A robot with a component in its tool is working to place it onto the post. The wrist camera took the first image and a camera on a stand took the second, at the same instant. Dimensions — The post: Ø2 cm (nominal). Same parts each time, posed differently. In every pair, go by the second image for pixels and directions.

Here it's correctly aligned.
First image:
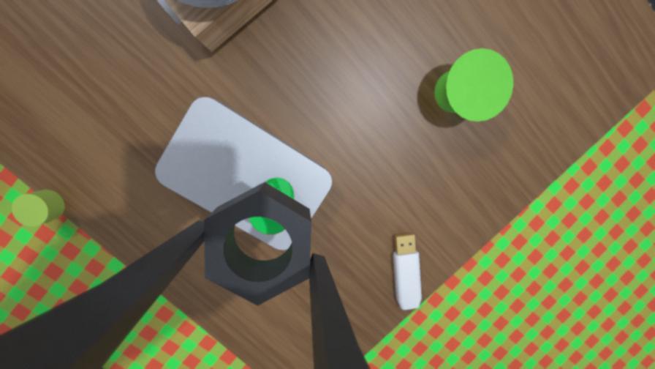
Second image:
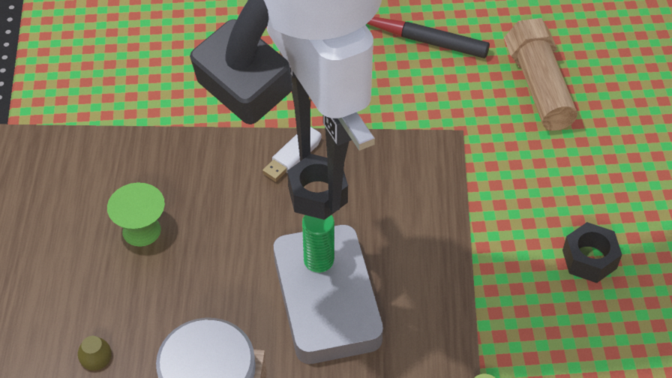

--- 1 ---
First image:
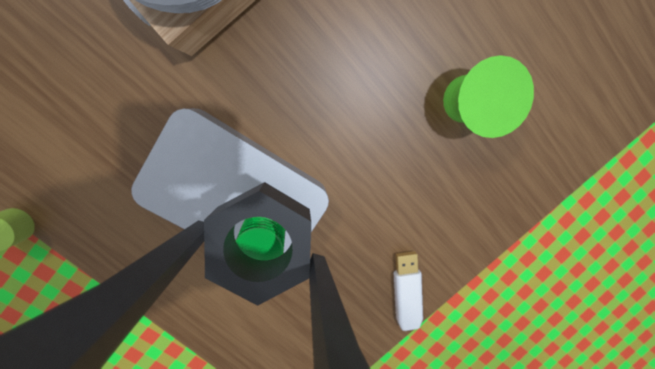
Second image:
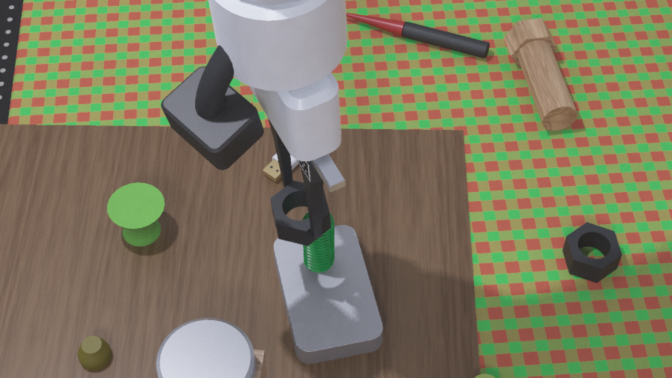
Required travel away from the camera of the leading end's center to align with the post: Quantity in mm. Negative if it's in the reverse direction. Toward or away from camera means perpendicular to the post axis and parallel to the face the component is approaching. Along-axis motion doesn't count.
4.9

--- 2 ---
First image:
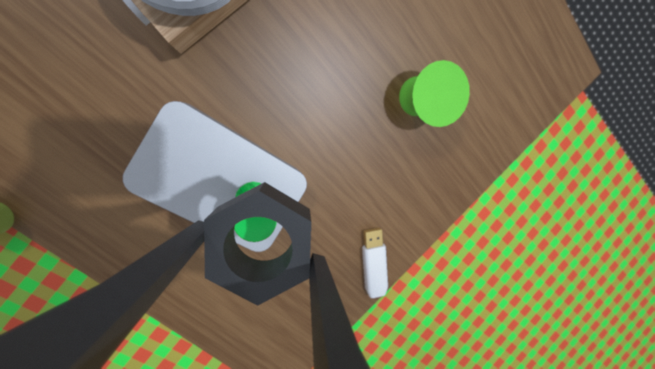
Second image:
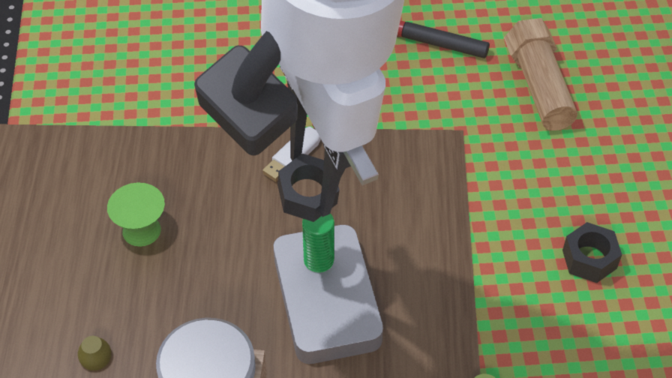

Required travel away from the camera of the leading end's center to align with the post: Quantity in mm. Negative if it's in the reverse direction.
2.5

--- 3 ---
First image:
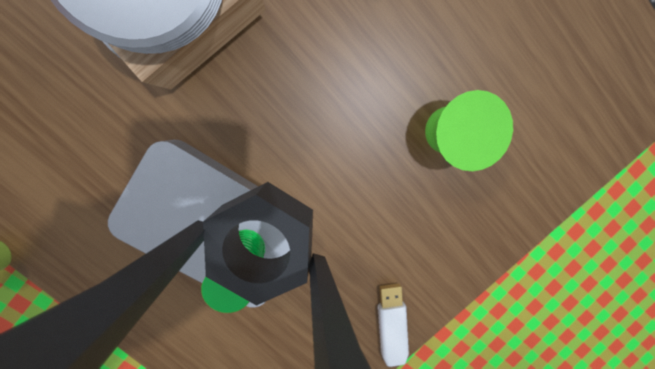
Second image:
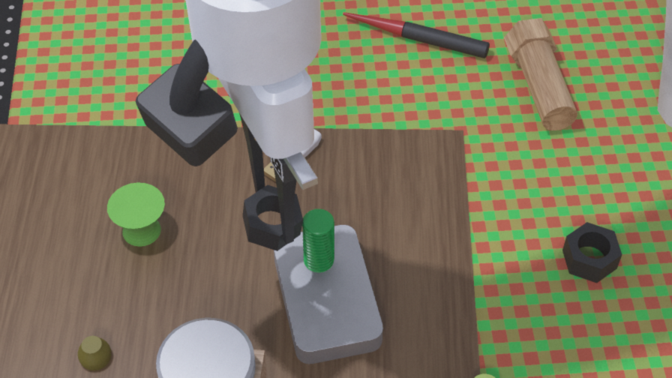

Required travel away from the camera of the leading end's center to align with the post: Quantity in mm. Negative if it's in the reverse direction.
4.2

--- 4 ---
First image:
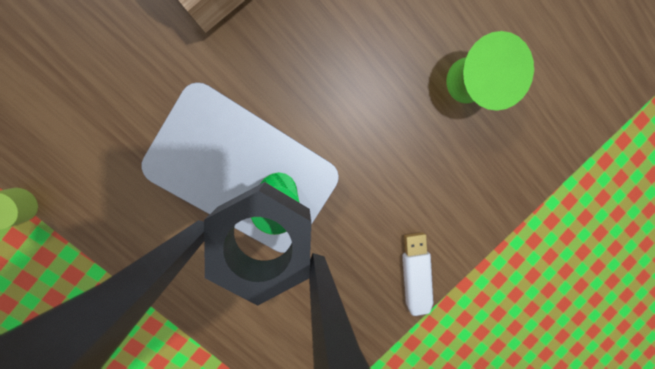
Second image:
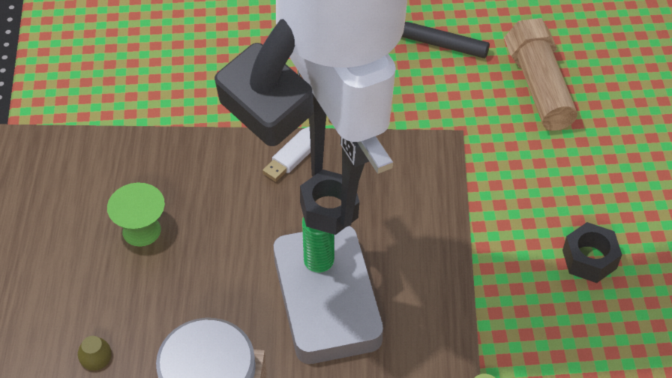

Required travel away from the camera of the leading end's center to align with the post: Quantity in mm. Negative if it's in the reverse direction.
-1.3
